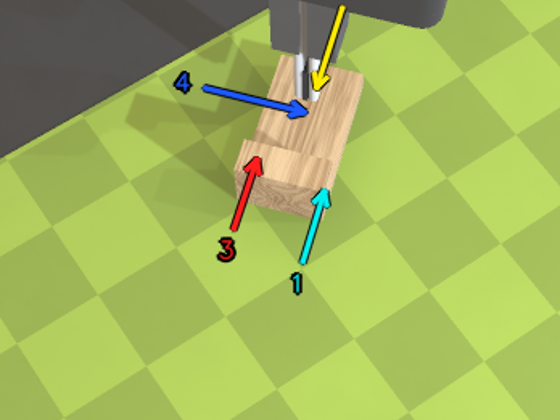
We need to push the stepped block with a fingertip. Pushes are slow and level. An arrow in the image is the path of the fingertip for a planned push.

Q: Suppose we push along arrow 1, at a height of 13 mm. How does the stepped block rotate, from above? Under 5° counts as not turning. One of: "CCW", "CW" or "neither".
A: CCW
